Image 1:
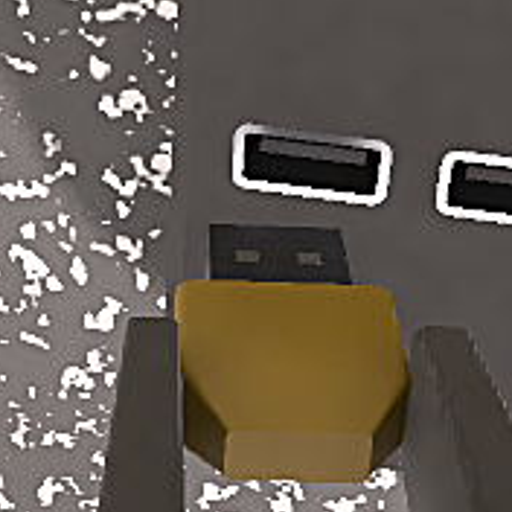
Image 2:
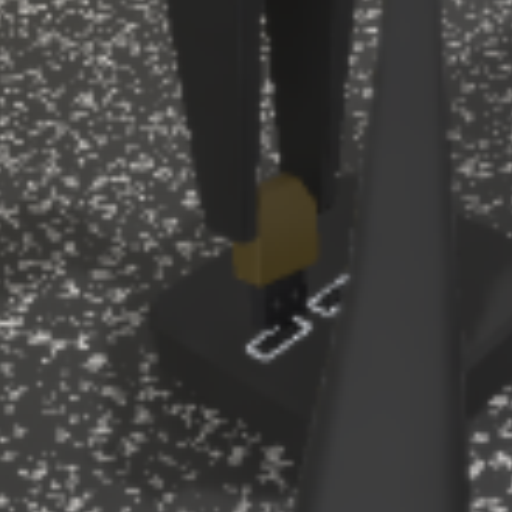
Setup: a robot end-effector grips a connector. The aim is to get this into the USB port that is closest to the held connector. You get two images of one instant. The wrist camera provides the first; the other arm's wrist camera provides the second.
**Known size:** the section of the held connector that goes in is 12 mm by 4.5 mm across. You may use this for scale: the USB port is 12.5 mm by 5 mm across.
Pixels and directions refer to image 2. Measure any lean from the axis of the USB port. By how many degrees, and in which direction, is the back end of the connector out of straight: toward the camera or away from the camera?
11.0°, away from the camera
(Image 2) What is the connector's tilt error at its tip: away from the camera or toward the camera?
The tip is off by 11.0° toward the camera.
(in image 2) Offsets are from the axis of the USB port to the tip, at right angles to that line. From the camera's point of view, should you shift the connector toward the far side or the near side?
The far side
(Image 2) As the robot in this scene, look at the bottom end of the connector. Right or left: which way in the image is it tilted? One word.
left
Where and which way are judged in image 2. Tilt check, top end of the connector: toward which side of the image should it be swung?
Left
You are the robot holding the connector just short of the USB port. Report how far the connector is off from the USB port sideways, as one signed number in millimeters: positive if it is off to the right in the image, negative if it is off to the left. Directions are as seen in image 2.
+0.8 mm
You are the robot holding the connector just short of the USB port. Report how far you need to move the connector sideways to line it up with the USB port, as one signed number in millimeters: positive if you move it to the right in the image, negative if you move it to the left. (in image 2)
-0.8 mm
